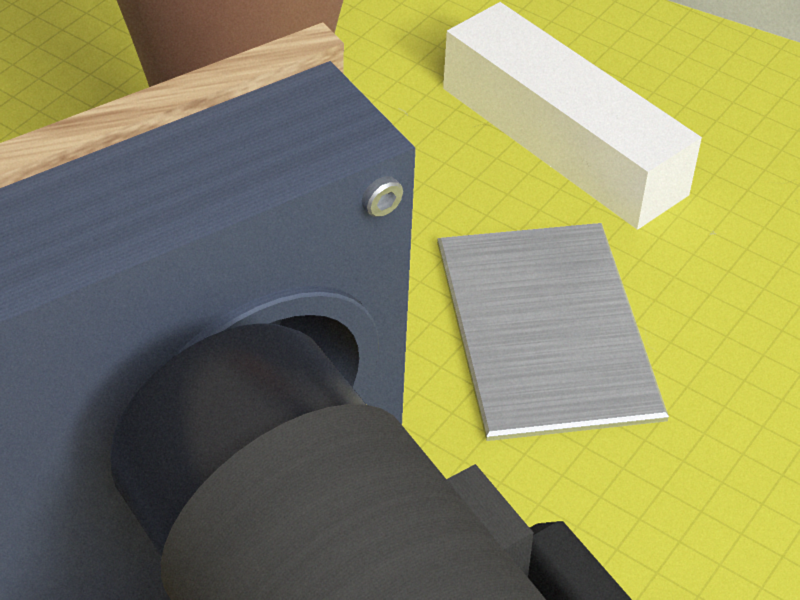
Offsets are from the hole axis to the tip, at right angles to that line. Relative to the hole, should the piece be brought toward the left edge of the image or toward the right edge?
It should be brought toward the right edge.
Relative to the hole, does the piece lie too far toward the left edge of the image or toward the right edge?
It lies too far toward the left edge.
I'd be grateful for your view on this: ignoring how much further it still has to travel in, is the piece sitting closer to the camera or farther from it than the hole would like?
closer
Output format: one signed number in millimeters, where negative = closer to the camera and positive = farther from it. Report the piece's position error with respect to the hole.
-14.7
